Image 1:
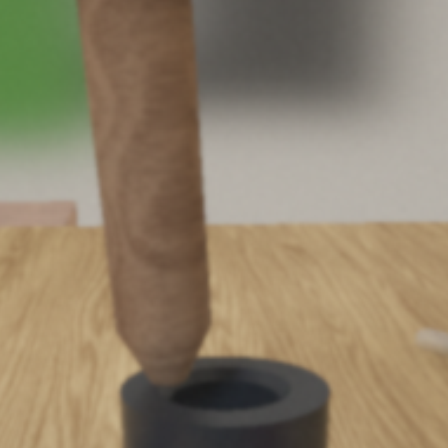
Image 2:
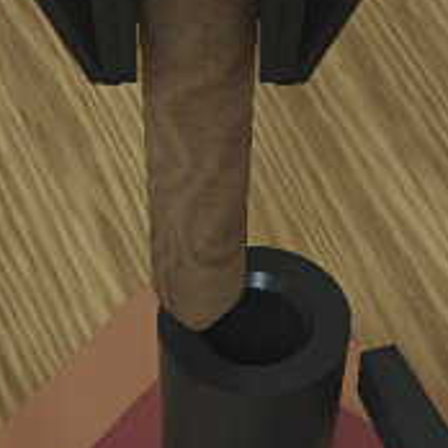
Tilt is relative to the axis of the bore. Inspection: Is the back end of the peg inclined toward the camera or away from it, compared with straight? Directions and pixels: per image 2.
The back end is inclined 8° toward the camera.
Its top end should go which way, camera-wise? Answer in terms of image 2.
Away from the camera.
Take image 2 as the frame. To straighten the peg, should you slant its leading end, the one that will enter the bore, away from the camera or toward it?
toward
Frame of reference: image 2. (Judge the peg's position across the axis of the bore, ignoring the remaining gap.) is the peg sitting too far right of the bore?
no
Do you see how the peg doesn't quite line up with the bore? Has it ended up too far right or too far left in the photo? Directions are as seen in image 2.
It's ended up too far left.
